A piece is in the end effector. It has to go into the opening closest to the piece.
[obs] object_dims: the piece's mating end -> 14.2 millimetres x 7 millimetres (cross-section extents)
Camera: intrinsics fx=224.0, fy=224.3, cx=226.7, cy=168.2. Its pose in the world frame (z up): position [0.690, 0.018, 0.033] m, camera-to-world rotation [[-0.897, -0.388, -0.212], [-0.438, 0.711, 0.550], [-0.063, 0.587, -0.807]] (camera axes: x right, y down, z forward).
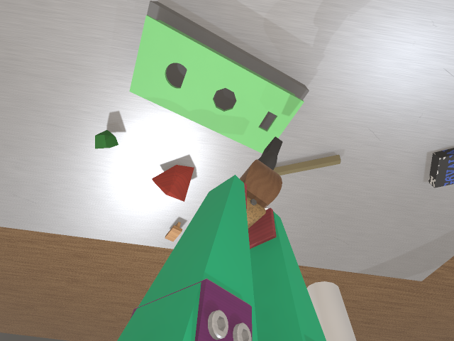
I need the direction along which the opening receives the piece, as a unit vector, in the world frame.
[0.00, 0.00, -1.00]
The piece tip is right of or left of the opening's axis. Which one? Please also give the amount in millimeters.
right, 0.8 mm
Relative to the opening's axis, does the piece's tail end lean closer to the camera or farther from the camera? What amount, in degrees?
closer, 6.0°
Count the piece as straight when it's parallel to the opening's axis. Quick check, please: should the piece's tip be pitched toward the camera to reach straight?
Yes
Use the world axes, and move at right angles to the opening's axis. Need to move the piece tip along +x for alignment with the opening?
yes
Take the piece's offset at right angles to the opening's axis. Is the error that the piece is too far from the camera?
Yes
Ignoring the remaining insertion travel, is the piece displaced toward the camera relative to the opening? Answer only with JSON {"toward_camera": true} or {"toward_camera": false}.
{"toward_camera": false}
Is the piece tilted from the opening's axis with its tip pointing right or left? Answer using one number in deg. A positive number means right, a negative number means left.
16.5
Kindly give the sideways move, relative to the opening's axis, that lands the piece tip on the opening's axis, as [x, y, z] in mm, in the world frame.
[5.7, -4.9, 0.0]
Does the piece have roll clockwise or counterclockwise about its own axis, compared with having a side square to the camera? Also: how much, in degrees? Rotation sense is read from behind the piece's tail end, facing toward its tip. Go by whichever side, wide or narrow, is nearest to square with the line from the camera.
clockwise, 14.7°
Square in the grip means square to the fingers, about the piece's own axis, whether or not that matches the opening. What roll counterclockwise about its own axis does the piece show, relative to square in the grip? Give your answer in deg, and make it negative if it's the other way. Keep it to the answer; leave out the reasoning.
21.1
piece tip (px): (273, 145)
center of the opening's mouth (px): (267, 121)
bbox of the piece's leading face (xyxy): [265, 136, 282, 153]
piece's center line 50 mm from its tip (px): (256, 183)
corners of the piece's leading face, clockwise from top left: (275, 136), (282, 141), (272, 153), (265, 148)
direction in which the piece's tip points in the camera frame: [0.36, -0.54, 0.76]
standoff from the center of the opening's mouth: 27.0 mm
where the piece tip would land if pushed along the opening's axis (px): (270, 129)
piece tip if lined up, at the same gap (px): (270, 136)
